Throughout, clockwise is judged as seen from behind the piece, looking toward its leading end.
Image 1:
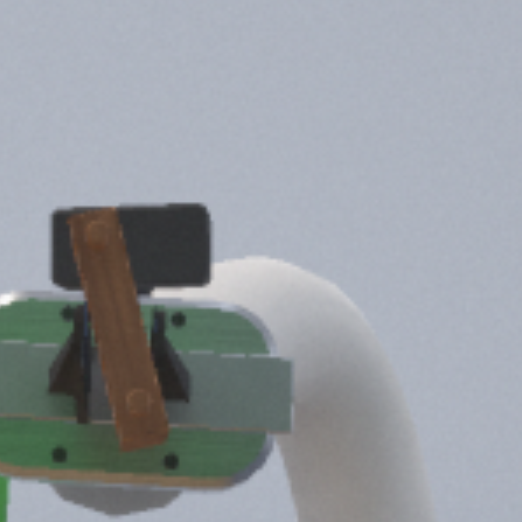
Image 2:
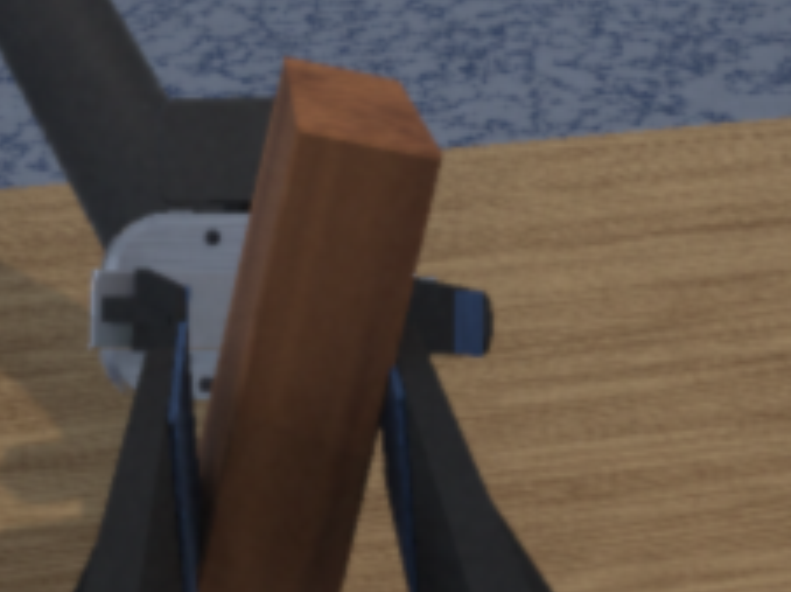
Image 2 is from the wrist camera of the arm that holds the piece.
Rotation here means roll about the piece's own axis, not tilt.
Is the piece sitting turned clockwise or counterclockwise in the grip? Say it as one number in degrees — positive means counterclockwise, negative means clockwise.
-17
